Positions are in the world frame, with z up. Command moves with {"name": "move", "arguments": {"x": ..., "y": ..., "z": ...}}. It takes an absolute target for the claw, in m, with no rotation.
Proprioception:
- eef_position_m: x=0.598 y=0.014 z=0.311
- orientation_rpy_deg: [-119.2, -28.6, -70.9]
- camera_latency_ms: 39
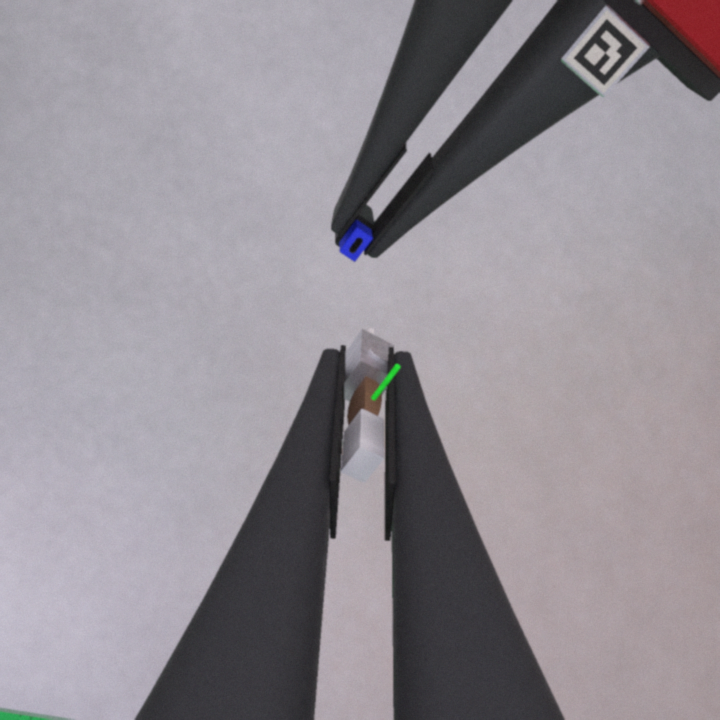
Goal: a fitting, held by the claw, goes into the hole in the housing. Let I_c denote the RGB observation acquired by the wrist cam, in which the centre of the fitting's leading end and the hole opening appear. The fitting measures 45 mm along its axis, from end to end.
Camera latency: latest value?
39 ms
